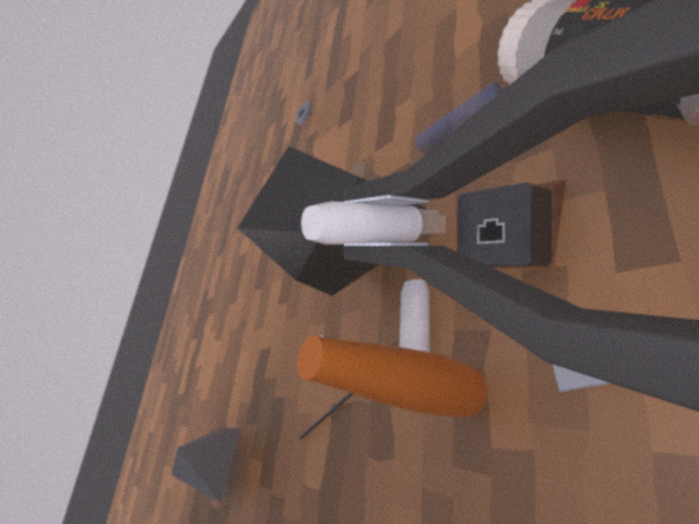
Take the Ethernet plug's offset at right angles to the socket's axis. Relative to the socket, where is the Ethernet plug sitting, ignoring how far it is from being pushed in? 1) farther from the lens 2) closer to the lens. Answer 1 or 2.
2
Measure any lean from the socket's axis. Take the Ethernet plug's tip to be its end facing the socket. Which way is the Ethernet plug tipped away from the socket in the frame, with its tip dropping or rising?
rising
